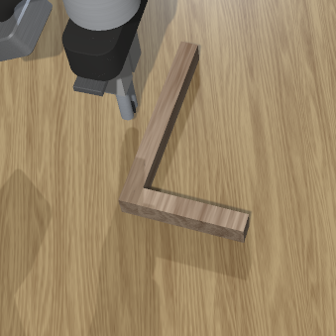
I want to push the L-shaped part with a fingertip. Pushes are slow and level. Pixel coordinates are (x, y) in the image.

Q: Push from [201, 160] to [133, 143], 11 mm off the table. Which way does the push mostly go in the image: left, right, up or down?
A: left

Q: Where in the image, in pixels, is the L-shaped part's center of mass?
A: [172, 155]

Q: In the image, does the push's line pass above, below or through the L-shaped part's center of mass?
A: Through it

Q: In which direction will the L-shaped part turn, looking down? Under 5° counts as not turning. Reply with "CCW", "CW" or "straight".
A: straight
